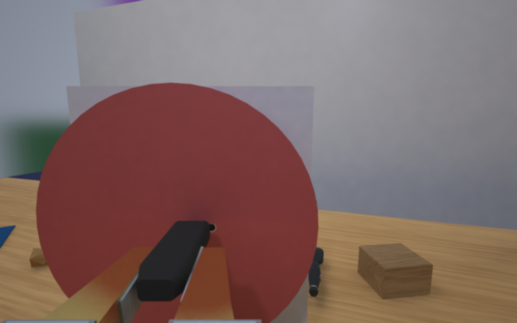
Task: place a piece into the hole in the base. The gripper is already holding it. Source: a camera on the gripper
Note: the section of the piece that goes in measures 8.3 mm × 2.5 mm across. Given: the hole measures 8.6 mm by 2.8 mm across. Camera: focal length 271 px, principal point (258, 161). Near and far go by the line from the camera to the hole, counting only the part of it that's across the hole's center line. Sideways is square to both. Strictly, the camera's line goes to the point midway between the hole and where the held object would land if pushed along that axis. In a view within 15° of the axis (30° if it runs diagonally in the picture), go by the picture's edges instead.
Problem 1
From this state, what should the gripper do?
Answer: Move the piece 3.1 mm right. Then push it straight in.

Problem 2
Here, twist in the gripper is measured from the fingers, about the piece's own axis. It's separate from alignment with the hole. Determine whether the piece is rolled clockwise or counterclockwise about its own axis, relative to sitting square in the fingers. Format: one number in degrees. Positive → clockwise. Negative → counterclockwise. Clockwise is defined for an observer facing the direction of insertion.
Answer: 0
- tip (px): (196, 223)
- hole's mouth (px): (204, 227)
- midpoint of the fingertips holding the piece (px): (180, 258)
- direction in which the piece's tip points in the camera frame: [0.00, -0.14, 0.99]

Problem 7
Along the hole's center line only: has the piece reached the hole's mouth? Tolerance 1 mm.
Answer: yes
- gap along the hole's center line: 0.2 mm
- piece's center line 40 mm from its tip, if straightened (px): (158, 288)
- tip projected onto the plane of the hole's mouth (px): (196, 223)
